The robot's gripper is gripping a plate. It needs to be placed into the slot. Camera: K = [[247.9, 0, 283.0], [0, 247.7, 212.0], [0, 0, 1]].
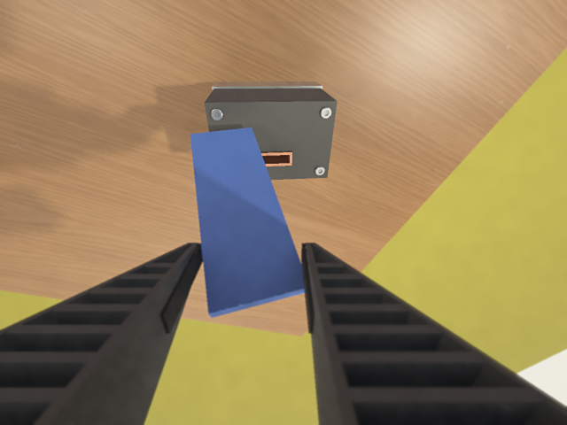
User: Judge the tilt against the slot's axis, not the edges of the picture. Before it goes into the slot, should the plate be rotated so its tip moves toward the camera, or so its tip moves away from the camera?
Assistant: It should be rotated so its tip moves away from the camera.
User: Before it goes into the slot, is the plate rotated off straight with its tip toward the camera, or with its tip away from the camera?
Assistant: It's rotated with its tip toward the camera.
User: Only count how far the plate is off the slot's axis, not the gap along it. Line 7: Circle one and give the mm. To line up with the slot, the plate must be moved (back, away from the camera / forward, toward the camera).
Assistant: Back, away from the camera, 15 mm
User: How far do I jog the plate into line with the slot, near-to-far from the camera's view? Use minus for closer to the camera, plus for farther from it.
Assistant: +15 mm
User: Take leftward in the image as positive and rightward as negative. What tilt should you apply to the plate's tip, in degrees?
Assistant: -13°
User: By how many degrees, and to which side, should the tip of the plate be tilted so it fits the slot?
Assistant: 13° to the right
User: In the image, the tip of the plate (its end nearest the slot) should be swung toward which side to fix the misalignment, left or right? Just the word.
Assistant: right
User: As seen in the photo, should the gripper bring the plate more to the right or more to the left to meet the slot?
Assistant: It should bring it more to the right.
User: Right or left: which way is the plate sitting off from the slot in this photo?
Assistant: left
